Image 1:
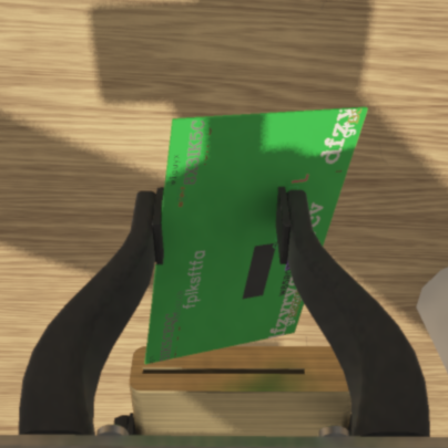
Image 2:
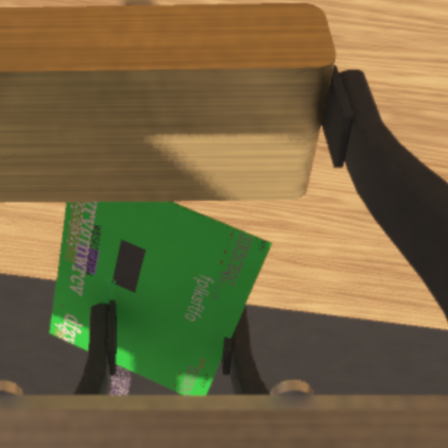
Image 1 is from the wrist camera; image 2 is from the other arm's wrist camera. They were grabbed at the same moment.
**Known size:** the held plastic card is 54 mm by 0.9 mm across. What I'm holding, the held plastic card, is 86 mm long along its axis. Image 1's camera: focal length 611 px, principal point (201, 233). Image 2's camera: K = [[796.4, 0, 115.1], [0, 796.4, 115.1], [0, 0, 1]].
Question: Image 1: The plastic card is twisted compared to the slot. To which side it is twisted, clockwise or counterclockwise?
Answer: Counterclockwise
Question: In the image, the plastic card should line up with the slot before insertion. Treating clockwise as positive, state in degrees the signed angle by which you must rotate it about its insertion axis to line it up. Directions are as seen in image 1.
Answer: +23°
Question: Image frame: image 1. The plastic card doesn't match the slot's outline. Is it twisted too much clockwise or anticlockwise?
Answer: anticlockwise
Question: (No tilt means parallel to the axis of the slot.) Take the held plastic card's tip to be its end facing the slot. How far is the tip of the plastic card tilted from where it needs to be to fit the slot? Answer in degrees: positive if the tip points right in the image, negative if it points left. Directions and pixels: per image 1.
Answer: -9°
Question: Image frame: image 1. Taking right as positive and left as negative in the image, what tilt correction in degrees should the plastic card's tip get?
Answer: 9°
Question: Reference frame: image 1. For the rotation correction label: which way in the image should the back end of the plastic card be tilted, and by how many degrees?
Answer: Left, 9°
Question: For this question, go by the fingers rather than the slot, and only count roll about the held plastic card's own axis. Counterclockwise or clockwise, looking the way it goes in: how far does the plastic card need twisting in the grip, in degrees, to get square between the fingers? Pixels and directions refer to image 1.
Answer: clockwise, 23 degrees
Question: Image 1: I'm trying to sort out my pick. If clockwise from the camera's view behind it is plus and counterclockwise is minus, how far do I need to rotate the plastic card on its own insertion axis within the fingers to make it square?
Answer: 23°
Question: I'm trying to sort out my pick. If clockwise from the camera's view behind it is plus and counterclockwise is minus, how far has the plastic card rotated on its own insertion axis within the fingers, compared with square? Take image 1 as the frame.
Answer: -23°
